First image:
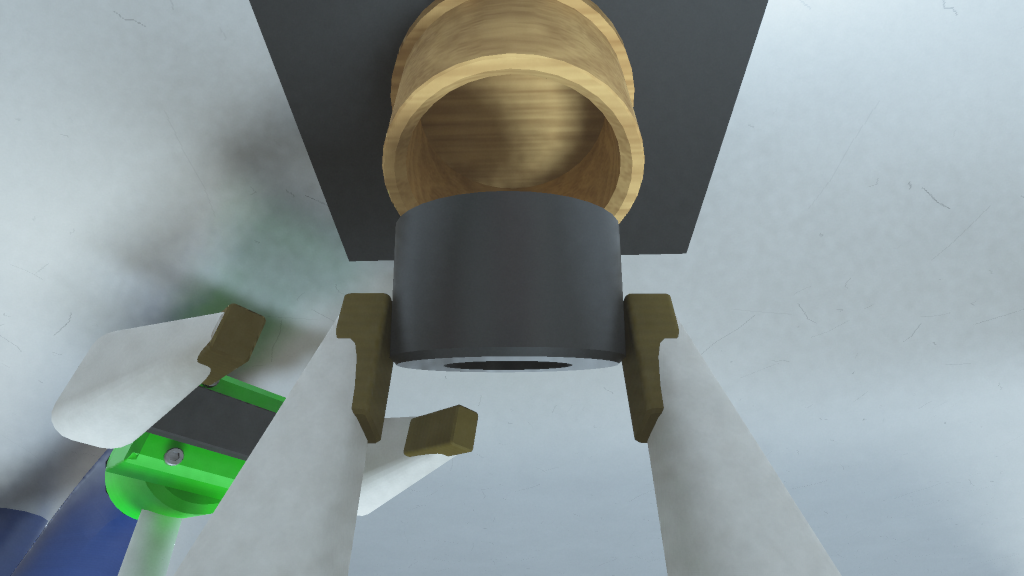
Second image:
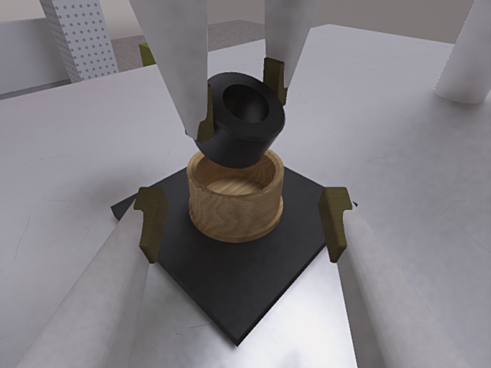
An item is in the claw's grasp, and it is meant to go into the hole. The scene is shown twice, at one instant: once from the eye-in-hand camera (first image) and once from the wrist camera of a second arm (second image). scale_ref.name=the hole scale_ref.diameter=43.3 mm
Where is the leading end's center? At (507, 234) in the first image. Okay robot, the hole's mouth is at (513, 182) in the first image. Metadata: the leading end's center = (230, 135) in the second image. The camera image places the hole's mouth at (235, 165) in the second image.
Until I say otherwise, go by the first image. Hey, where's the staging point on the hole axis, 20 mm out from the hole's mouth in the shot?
(514, 253)
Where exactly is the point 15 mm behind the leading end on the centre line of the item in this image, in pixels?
(507, 318)
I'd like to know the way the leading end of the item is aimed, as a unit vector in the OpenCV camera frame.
[-0.01, -0.98, 0.22]
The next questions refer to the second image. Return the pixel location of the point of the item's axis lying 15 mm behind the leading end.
(240, 115)
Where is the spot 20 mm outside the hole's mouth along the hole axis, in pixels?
(235, 132)
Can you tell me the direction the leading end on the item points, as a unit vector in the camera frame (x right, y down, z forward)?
[-0.35, 0.46, 0.82]
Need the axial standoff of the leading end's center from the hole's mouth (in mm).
17.7
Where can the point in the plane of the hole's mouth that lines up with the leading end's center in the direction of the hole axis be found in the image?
(231, 164)
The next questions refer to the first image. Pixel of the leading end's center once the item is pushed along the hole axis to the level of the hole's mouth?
(507, 172)
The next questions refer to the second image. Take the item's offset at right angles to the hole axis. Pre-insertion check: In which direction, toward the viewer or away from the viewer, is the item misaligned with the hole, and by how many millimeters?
Away from the viewer, 1.0 mm
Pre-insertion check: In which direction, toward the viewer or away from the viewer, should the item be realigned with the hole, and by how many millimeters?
Toward the viewer, 1.0 mm
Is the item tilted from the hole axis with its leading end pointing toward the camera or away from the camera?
Away
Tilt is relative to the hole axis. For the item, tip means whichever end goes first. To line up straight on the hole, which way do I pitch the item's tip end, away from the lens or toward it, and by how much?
Toward the lens, 21°
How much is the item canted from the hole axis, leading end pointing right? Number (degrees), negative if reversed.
-19
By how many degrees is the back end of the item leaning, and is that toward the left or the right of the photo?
19°, toward the right.
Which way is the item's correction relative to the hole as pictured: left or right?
Right
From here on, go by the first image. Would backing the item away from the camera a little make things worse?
No
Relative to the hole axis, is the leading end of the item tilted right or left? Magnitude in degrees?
0 degrees
